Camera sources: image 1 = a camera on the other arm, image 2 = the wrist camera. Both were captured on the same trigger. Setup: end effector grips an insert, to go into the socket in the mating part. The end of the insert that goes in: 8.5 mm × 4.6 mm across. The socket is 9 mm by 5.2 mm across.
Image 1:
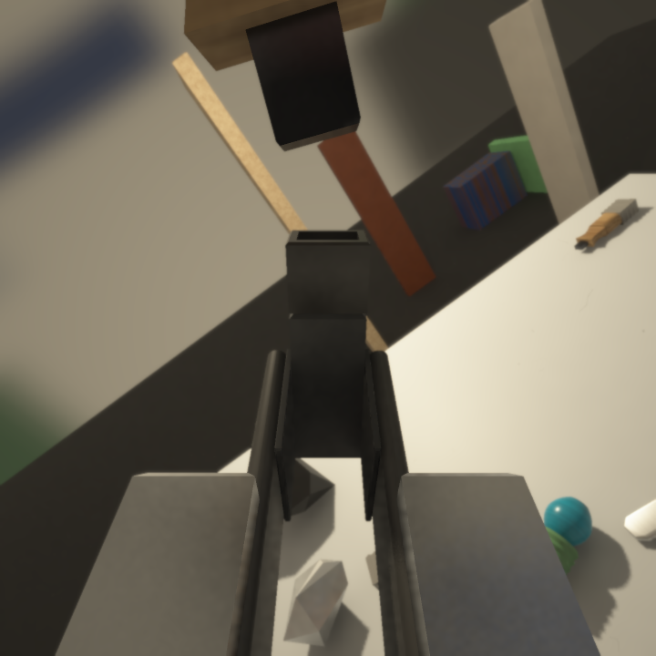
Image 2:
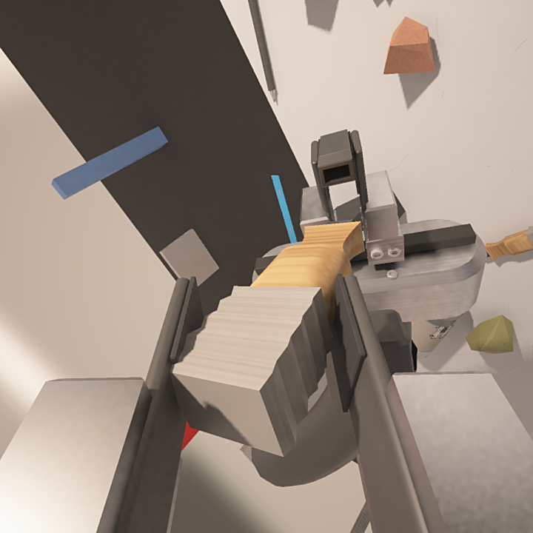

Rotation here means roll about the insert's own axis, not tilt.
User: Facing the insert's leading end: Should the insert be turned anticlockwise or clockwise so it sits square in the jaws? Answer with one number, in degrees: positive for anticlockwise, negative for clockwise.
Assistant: 16

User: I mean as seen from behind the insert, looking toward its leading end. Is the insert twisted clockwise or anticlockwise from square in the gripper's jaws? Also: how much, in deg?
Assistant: 16° anticlockwise

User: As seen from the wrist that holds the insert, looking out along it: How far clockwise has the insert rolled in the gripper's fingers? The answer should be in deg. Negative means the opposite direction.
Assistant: -16

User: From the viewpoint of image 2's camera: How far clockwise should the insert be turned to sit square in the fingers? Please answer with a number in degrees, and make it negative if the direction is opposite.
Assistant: 16
